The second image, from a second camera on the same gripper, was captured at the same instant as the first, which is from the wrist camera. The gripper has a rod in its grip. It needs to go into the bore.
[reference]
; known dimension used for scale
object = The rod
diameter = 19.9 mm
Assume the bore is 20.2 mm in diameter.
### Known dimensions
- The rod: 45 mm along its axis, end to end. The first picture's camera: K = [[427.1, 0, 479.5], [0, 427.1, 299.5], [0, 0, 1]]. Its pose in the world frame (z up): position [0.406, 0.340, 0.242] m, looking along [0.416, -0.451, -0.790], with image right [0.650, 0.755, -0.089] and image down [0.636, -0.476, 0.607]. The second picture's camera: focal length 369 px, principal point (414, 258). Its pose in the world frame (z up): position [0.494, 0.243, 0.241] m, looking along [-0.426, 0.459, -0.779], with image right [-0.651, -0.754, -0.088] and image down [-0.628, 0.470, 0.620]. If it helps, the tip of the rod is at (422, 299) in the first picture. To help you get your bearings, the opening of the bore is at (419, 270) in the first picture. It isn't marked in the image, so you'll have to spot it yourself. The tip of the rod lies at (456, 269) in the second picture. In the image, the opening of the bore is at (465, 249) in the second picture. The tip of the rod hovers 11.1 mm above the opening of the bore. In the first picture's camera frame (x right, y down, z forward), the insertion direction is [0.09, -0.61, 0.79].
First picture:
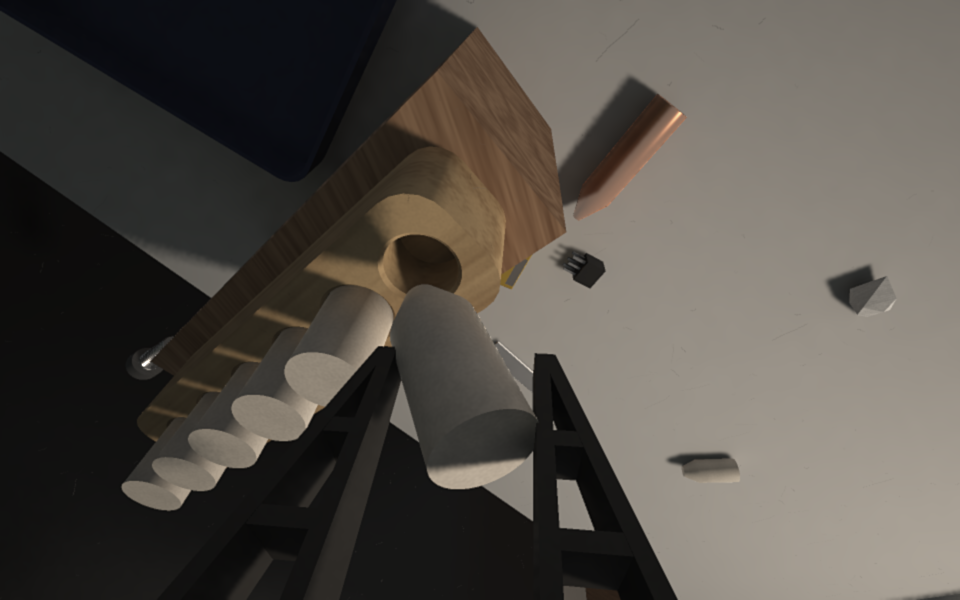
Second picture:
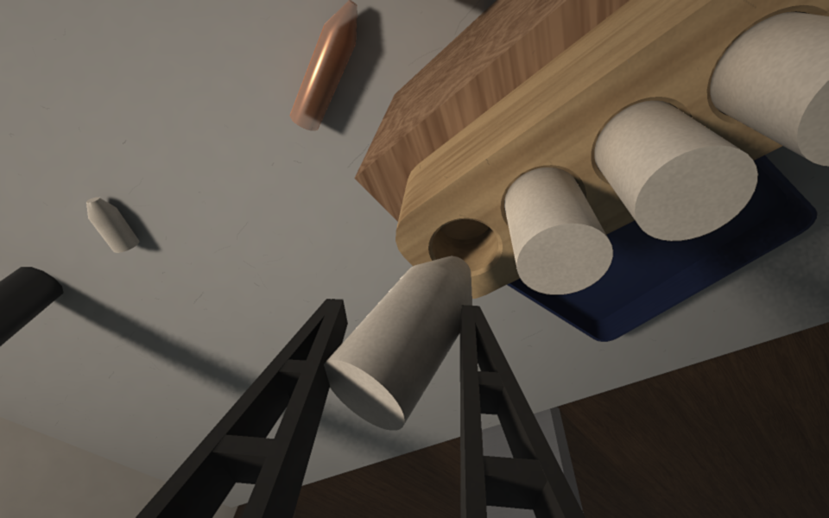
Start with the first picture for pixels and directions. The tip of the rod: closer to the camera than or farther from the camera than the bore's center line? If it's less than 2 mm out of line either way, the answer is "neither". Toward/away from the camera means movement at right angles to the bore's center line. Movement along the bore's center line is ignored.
neither
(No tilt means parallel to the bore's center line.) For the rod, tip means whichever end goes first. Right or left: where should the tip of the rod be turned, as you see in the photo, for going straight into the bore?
right
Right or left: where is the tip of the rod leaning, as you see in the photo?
left
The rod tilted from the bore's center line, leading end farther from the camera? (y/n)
yes
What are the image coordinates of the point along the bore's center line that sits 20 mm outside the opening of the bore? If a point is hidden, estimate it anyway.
(402, 319)
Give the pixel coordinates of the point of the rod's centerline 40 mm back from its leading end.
(476, 429)
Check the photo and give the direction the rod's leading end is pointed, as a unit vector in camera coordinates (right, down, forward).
[-0.34, -0.56, 0.75]
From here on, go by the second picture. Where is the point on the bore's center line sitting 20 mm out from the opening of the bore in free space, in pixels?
(466, 294)
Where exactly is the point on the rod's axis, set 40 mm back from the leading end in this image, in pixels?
(374, 379)
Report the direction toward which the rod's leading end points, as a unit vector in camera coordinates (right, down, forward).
[0.50, -0.55, 0.67]
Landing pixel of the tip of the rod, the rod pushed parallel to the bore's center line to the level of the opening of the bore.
(456, 246)
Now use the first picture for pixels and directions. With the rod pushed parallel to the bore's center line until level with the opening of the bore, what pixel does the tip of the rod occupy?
(430, 274)
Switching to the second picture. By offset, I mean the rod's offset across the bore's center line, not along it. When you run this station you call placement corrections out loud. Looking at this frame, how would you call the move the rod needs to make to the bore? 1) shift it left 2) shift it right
2
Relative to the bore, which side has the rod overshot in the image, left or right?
Left
